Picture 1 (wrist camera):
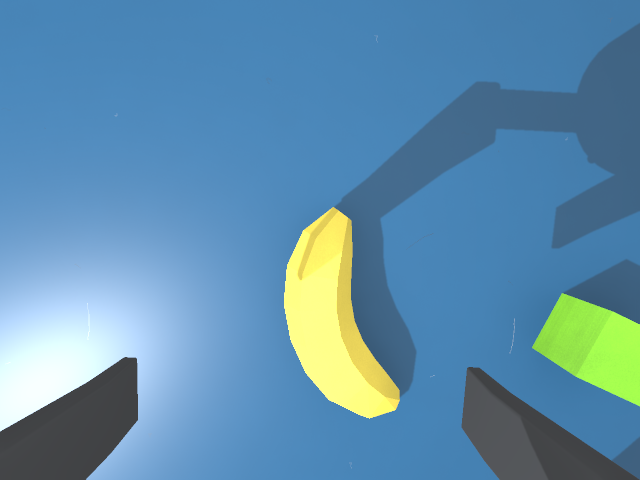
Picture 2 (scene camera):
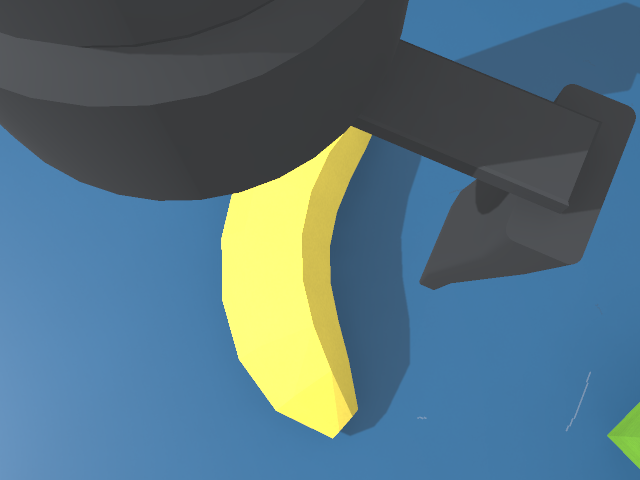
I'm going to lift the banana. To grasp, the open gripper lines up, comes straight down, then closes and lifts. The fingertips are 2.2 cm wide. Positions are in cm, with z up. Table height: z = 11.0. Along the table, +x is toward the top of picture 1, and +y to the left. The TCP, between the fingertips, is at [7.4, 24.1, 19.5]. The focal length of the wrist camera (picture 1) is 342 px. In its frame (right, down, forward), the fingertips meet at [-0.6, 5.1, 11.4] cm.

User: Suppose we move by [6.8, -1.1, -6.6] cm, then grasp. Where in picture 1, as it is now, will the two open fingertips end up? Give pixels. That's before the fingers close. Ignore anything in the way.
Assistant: [218, 189] and [434, 199]

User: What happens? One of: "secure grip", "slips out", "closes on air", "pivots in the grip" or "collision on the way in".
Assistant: closes on air

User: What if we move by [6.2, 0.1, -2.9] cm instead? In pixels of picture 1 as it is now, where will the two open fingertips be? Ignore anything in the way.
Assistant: [164, 201] and [437, 213]

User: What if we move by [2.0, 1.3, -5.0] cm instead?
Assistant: [160, 291] and [392, 299]

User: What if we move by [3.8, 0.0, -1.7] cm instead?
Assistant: [154, 266] and [449, 277]

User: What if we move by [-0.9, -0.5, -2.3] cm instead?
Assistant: [180, 379] and [450, 386]

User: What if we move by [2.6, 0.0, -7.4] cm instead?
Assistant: [204, 267] and [406, 275]

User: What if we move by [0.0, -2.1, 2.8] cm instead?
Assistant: [166, 450] and [593, 459]

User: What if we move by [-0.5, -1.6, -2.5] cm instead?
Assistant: [209, 367] and [474, 375]
